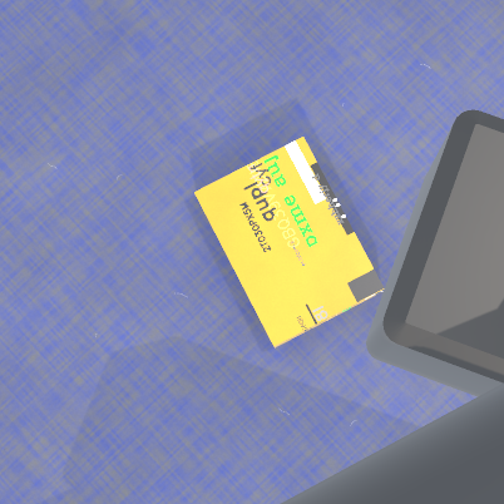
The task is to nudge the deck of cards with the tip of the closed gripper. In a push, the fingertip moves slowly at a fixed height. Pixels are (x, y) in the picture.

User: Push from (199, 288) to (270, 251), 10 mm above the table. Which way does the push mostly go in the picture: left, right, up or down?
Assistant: right

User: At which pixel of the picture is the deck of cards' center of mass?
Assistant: (289, 242)

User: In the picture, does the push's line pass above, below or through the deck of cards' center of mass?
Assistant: Through it

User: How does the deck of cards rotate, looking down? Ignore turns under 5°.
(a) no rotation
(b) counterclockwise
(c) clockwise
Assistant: a
